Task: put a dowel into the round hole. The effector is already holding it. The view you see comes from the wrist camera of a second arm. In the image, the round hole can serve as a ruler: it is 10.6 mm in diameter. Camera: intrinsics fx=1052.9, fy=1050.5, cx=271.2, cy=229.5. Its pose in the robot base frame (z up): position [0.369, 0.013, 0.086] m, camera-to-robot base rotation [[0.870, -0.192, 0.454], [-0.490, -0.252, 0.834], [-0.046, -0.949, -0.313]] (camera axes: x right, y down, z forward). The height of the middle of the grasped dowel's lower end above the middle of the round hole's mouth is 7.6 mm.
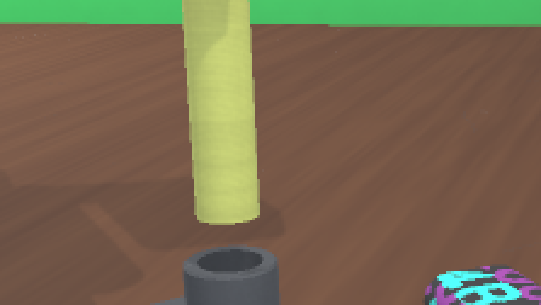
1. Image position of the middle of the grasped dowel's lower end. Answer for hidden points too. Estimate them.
[227, 215]

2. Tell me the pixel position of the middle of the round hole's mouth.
[230, 260]

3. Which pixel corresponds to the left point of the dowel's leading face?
[196, 217]

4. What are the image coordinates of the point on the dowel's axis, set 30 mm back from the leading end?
[216, 21]

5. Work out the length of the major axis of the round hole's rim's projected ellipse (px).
66 px

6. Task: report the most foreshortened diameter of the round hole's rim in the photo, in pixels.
22 px

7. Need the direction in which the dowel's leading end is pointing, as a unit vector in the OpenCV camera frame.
[0.04, 0.96, 0.28]

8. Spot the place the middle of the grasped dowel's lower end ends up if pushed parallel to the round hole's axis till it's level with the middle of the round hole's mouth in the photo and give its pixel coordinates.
[230, 261]

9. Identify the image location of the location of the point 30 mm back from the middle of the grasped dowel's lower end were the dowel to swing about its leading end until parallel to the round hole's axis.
[215, 22]

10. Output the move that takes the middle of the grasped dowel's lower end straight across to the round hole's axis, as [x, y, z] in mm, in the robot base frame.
[0.0, 0.1, 0.0]

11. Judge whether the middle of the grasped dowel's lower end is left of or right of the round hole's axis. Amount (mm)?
right, 0.1 mm

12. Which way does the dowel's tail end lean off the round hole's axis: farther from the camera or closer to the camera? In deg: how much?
farther, 2°

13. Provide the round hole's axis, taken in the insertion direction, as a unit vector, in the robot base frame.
[0.00, 0.00, -1.00]
